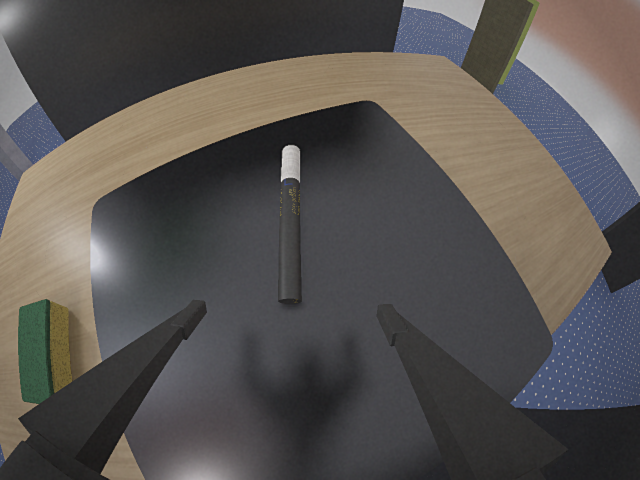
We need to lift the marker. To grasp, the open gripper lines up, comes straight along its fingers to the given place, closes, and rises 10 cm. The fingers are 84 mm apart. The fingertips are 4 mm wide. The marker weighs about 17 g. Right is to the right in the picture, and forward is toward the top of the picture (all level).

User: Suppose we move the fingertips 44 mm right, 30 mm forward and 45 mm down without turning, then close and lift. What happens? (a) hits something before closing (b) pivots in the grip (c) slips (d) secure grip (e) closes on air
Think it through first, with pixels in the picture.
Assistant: Open fingertips: (299, 280) and (417, 279)
Their height above the table: 12 mm
Way in: a finger hits the marker at (289, 289).
Answer: a

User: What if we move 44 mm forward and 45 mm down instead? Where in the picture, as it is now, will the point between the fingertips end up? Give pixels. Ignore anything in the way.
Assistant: (296, 262)

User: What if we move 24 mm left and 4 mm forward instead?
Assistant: (240, 301)

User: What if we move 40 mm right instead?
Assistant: (373, 311)

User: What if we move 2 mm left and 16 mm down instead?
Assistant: (288, 316)

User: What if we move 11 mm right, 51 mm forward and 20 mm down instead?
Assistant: (312, 235)
